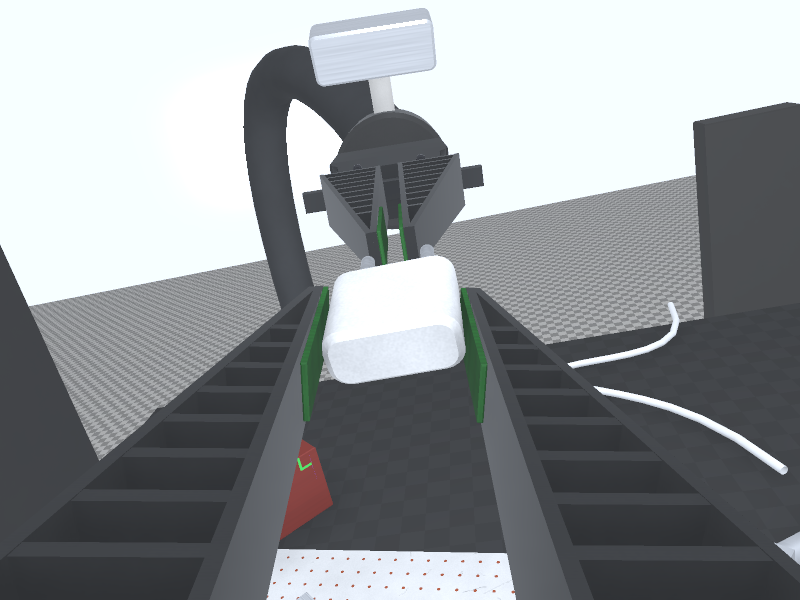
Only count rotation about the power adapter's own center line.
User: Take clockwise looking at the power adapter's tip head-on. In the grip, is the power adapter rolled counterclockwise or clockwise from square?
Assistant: clockwise
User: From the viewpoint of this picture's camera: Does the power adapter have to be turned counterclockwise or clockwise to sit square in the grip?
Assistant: clockwise
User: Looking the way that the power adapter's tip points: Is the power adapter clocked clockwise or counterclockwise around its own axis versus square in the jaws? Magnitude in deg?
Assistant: counterclockwise, 14 degrees
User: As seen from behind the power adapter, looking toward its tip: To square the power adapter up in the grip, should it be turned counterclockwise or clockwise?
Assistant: clockwise
